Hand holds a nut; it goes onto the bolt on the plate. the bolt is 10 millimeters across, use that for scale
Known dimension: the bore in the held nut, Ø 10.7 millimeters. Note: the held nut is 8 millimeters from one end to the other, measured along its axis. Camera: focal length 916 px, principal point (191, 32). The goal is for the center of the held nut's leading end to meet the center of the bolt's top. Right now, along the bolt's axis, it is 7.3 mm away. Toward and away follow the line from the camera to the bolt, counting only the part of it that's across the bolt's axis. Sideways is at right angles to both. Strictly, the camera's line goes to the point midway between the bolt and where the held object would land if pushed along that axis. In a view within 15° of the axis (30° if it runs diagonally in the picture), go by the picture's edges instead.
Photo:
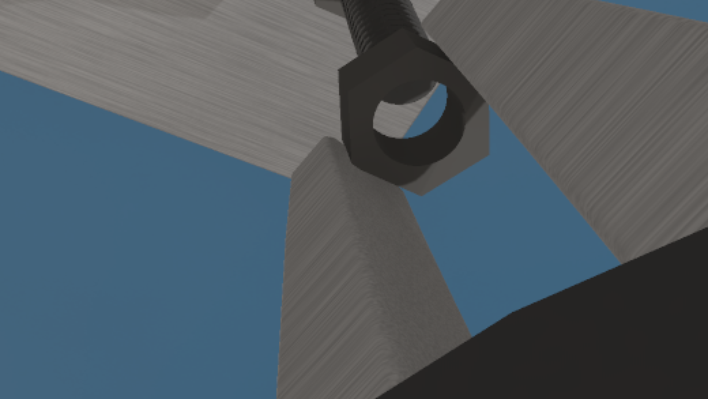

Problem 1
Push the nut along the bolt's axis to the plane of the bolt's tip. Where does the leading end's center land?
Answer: (392, 68)
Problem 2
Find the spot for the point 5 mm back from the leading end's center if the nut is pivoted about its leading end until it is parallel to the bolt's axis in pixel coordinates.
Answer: (412, 121)
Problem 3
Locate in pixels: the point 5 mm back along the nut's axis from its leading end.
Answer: (412, 112)
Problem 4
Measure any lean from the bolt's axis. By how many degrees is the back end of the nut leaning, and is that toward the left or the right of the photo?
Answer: 4.2°, toward the right.
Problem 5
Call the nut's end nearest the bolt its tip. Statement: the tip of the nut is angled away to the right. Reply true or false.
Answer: false
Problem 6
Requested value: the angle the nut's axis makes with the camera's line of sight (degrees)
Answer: 23.0
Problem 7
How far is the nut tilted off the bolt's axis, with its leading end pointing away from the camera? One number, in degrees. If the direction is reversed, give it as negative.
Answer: 12.3
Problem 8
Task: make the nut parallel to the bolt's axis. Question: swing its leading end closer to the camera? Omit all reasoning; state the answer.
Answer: yes
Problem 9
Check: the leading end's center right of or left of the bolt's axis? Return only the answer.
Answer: left
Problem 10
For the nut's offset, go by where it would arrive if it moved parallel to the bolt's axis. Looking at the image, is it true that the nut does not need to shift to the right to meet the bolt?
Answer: No
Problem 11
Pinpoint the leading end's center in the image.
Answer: (404, 98)
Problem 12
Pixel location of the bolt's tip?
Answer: (403, 75)
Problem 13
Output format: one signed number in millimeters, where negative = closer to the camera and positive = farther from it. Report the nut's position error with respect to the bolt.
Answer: -1.6
